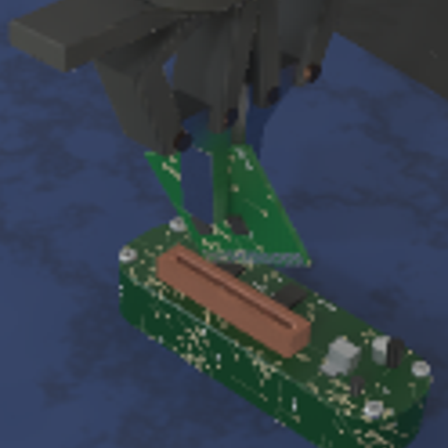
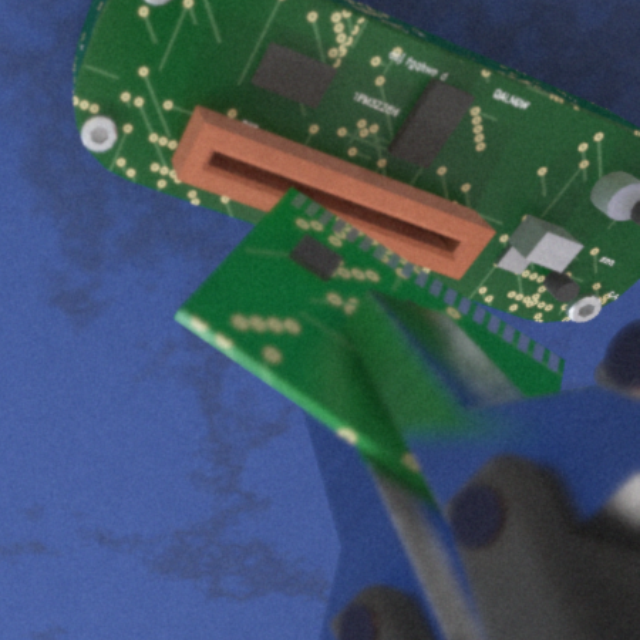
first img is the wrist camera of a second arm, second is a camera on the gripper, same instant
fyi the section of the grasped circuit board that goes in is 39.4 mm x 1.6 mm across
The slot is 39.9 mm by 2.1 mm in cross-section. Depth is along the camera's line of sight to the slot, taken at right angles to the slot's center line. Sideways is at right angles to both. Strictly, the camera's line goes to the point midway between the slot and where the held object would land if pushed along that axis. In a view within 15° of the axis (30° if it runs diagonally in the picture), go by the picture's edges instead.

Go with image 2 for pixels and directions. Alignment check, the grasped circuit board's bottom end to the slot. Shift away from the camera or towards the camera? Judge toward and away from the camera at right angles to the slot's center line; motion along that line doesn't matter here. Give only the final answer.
towards

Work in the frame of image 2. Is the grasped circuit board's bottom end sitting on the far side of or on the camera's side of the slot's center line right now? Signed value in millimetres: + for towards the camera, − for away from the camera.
-6.8

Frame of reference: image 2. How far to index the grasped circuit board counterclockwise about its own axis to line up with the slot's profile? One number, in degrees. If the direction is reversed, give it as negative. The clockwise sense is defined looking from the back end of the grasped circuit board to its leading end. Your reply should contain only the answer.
1

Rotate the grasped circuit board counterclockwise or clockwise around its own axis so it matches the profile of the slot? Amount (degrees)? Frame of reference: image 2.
1° counterclockwise

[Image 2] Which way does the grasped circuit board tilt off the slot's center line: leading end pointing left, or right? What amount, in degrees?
24° right

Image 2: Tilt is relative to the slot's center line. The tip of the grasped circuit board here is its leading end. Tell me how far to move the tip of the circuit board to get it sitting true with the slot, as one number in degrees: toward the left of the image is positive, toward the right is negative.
24°
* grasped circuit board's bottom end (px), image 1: [256, 262]
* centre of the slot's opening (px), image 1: [232, 289]
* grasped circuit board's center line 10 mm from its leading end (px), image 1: [239, 230]
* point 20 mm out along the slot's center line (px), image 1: [237, 228]
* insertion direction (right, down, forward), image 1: [-0.06, 0.68, 0.73]
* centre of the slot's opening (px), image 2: [340, 206]
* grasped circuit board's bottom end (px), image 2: [419, 274]
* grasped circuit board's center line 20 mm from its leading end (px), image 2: [379, 353]
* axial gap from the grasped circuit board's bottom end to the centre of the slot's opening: 13.5 mm
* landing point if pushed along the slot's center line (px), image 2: [383, 226]
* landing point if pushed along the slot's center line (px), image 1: [253, 303]
